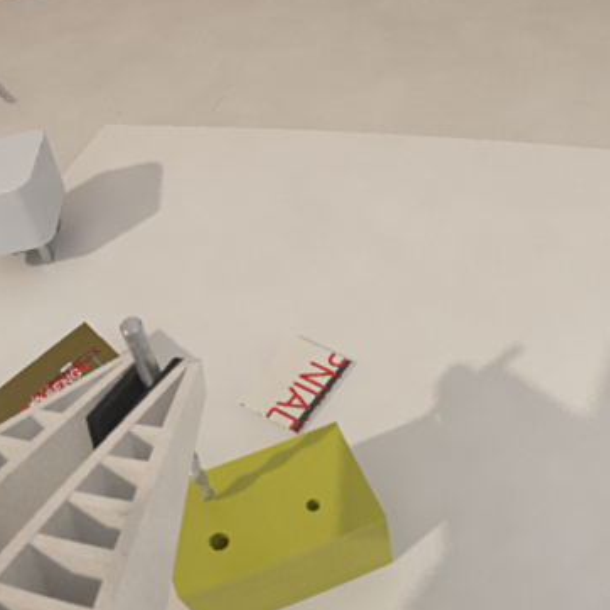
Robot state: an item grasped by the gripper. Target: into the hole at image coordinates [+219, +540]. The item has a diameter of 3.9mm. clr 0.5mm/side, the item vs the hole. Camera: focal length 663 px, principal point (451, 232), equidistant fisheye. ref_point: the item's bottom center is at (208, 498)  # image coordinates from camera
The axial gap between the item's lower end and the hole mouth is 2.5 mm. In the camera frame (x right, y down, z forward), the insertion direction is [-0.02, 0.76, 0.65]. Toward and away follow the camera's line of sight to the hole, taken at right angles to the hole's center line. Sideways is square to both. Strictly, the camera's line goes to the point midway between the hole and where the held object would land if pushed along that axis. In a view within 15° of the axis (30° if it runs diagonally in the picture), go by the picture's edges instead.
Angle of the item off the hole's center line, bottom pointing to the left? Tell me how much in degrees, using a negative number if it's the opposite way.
2
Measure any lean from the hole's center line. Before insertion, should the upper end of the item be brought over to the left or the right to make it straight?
left
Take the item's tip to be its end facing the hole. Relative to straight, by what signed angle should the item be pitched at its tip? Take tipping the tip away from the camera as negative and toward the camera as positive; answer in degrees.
+3°
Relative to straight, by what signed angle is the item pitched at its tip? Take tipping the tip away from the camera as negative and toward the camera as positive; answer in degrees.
-3°
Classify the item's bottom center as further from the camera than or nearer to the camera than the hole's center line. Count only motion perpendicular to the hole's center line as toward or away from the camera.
further
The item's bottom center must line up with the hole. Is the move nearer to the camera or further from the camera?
nearer
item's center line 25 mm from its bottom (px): (183, 445)
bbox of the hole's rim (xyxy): [209, 531, 229, 550]
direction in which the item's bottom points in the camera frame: [-0.08, 0.75, 0.66]
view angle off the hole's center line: 28°
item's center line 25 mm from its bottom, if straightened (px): (177, 443)
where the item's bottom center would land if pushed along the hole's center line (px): (211, 502)
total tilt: 3°
